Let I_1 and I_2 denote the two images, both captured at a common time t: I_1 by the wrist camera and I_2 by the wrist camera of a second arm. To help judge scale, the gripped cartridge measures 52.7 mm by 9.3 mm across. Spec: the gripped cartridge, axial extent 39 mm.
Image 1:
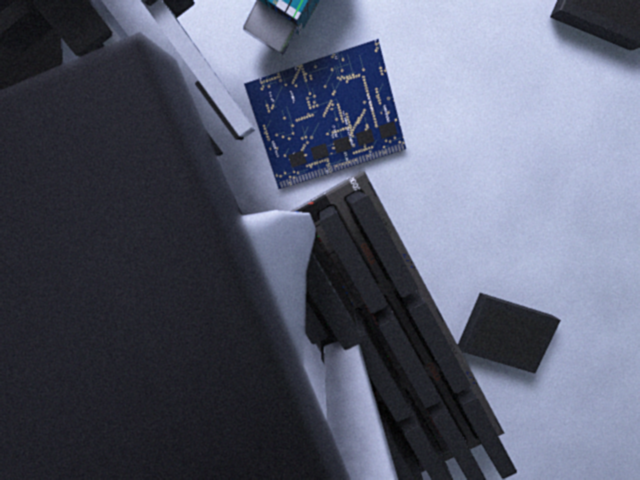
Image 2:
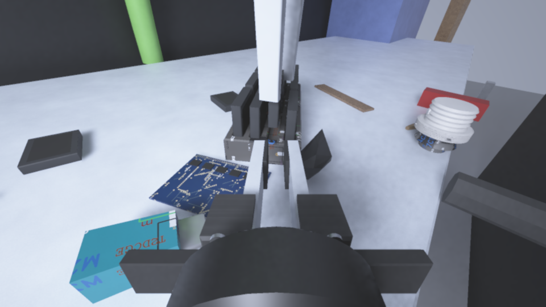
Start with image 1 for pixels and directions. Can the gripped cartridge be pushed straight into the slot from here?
Yes. It's lined up and straight, so push it straight in.
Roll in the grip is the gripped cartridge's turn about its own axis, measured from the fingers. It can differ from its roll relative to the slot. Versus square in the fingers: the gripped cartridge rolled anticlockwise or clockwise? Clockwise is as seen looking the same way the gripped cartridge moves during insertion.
anticlockwise
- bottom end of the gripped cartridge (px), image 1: (323, 271)
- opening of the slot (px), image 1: (323, 264)
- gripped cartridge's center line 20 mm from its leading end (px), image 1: (323, 282)
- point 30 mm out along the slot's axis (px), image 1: (323, 281)
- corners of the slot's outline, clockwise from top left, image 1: (291, 228), (307, 219), (353, 299), (338, 307)
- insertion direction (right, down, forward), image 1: [0.00, -0.19, 0.98]
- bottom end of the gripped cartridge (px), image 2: (275, 115)
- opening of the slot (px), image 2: (274, 125)
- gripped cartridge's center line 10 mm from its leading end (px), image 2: (275, 106)
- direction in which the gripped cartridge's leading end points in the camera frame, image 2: [-0.04, 0.81, 0.58]
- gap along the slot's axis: 11.9 mm
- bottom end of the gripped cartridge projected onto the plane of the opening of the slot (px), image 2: (274, 125)
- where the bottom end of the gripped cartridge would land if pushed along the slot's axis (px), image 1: (323, 265)
